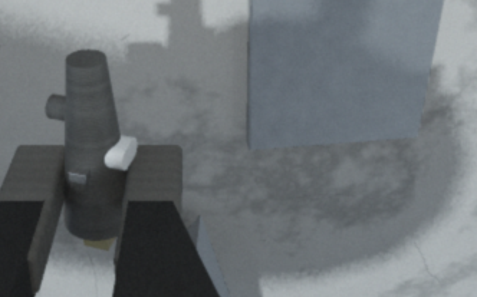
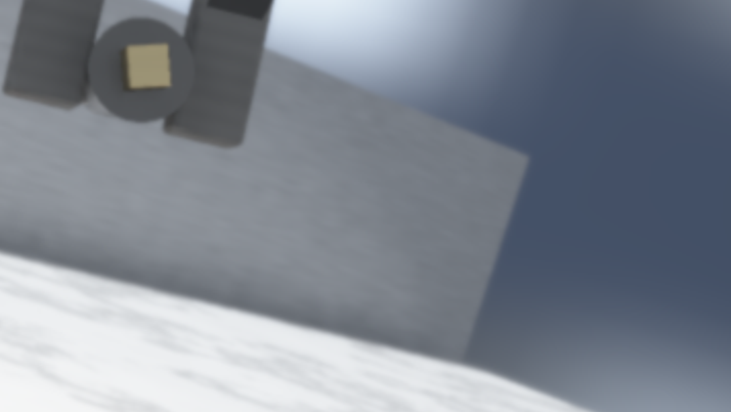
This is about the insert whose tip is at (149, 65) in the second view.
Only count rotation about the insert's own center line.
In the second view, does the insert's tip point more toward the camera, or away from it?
Toward

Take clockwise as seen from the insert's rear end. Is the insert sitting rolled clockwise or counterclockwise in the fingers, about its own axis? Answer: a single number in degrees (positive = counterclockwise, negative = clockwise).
-17

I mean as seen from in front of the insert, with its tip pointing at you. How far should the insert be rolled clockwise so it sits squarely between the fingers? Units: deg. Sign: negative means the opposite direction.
17

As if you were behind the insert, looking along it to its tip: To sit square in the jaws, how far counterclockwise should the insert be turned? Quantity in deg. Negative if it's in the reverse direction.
17

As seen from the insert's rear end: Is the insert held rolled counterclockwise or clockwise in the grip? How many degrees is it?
17° clockwise
